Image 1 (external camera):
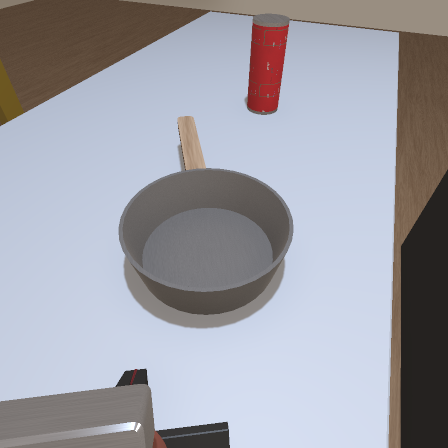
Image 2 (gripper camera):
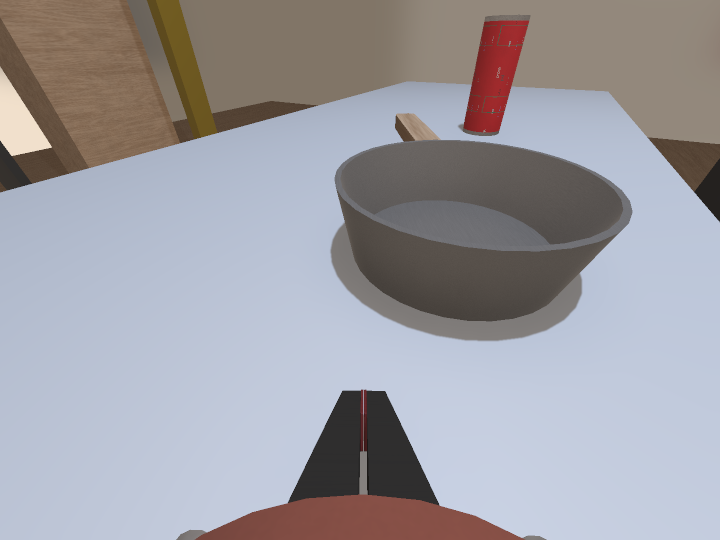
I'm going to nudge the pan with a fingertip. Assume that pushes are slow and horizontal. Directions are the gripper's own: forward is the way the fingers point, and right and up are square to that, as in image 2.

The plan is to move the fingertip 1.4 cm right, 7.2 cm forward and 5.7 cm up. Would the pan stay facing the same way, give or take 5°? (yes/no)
no

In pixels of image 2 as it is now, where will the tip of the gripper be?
(386, 254)

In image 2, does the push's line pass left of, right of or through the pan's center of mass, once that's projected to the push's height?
Left of it

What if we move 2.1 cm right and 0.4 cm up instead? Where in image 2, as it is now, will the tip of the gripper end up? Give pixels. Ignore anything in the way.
(423, 395)

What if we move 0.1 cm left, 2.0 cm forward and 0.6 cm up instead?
(362, 369)

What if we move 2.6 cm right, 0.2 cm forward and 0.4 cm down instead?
(436, 414)

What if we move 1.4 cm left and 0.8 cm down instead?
(324, 427)

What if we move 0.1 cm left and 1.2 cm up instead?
(361, 370)

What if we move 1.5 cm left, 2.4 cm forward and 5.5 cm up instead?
(329, 254)
